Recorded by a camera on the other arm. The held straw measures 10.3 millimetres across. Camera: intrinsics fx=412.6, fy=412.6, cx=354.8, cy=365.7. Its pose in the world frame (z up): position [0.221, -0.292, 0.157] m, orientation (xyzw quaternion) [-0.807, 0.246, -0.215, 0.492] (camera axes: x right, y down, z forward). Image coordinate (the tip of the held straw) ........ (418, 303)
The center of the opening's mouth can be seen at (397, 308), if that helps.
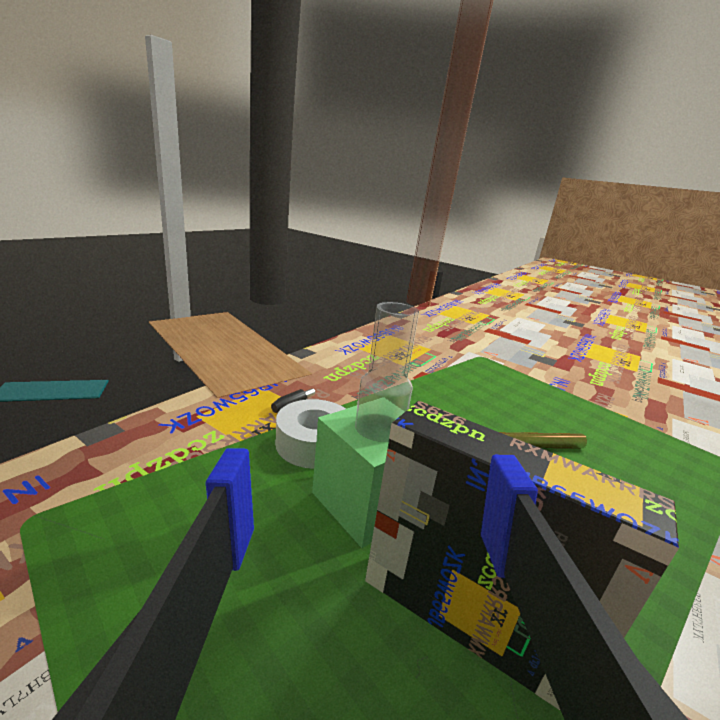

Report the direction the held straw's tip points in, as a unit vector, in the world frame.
[-0.01, 0.01, -1.00]

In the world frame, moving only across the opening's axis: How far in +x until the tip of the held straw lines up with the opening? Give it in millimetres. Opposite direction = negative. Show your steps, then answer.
Move right ≈ -8.1 mm, along [0.68, -0.73, 0.00]
Move away from the camera ≈ -5.4 mm, along [0.73, 0.68, 0.00]
x: -8.1 × 0.68 + -5.4 × 0.73 = -9.4 mm
=> -9.4

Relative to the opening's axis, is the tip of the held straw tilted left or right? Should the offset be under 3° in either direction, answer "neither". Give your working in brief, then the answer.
Tip at (418, 303)
50 mm back along its center line: (443, 175)
If it were straight, that would be at (440, 174)
The difference has a component of 2.6 px right
At about 2.68 px/mm, that's 2.6 / 2.68 = 1.0 mm
Its back end leans asin(1.0 / 50) = 1° that way, so its tip points left
=> neither

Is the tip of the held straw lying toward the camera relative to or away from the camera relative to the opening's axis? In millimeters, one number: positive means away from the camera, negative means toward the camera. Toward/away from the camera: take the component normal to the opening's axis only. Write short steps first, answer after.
Tip at (418, 303), opening at (397, 308)
Gap along the axis ≈ 2.1 mm
Pushed straight in, it lands at (417, 307)
Its miss has a component of 3.6 px away from the camera
Scale that way ≈ 0.66 px/mm
Offset = 3.6 / 0.66 = 5.5 mm
=> 5.5

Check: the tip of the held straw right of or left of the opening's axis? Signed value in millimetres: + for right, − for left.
8.1

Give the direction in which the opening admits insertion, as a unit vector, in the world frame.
[0.00, 0.00, -1.00]

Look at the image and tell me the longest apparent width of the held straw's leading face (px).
24 px

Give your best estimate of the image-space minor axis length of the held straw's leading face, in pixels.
6 px

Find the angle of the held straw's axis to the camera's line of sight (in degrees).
75°

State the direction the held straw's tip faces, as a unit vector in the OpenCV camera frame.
[-0.12, 0.90, 0.43]

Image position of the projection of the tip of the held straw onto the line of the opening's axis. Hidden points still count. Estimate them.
(398, 303)

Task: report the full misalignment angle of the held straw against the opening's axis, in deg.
1°
